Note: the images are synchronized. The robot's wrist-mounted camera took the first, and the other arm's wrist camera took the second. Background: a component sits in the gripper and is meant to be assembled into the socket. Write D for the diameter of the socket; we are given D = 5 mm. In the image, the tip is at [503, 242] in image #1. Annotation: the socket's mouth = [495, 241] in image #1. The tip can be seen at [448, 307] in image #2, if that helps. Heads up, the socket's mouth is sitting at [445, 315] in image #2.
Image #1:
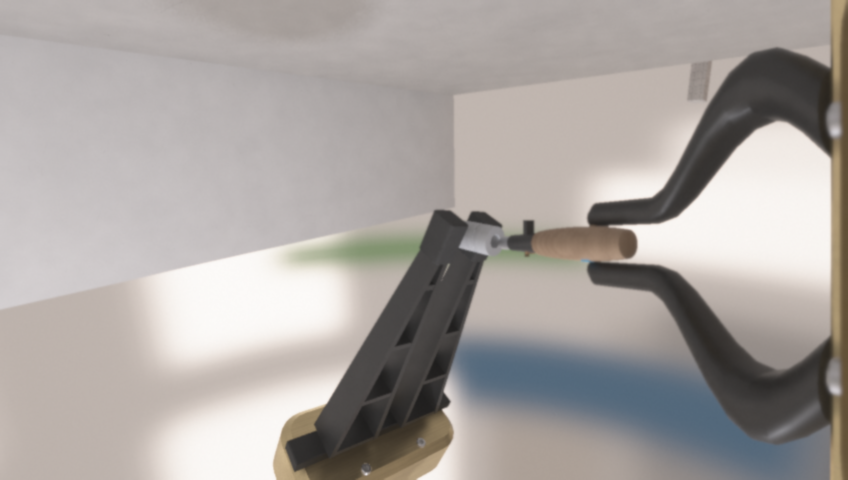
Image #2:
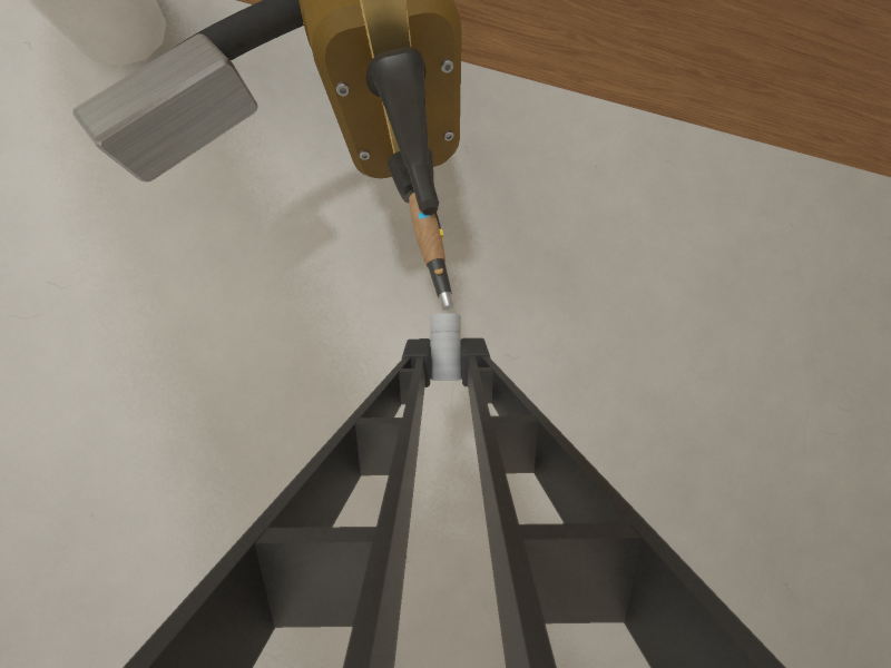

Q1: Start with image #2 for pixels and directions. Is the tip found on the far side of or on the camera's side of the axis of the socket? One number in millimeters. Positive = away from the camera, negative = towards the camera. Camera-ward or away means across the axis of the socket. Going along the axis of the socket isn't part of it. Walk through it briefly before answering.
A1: Image #2: tip at [448, 307], socket at [445, 315]
Image #1: tip at [503, 242], socket at [495, 241]
Let g be the gap along the axis, d the offset away from image #2's camera, and s the offset to the right in image #2
s ≈ 1.1 mm
In image #2 it looks 2.9 mm out along the axis: 0.99 g - 0.14 d = 2.9
In image #1 it looks -0.2 mm across the axis (down is positive): -0.99 d - 0.16 s = -0.2
Solving: g = 2.9 mm, d = 0.0 mm
=> 0.0
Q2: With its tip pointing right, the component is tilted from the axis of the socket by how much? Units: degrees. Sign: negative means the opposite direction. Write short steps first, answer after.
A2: Tip at [448, 307]
30 mm back along its center line: [429, 238]
If it were straight, that would be at [446, 229]
The difference has a component of 18.0 px left
At about 2.57 px/mm, that's 18.0 / 2.57 = 7.0 mm
Its rear end leans asin(7.0 / 30) = 13° that way, so its tip points right
=> 13
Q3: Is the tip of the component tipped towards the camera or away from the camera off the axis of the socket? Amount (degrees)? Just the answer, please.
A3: Towards, 10°
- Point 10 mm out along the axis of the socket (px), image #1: [517, 246]
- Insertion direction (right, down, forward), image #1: [-0.65, -0.17, 0.74]
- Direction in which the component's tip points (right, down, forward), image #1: [-0.46, 0.00, 0.89]
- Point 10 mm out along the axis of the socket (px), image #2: [444, 289]
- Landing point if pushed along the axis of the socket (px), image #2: [448, 315]
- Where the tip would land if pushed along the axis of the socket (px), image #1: [497, 241]
